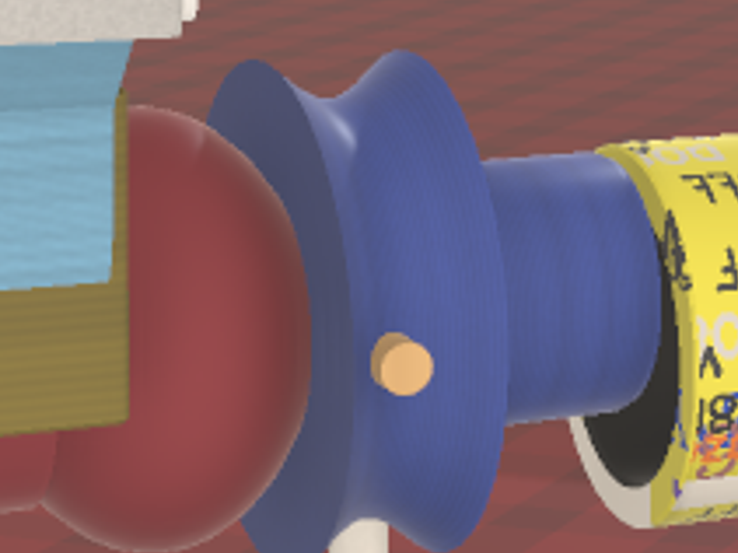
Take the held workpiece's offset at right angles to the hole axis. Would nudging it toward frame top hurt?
Yes
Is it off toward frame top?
Yes
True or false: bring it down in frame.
True
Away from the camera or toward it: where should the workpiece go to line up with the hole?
Away from it
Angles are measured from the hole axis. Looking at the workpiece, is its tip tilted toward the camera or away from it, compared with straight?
away
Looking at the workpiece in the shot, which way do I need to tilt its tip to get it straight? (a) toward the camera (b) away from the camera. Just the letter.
a
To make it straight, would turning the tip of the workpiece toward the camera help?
Yes
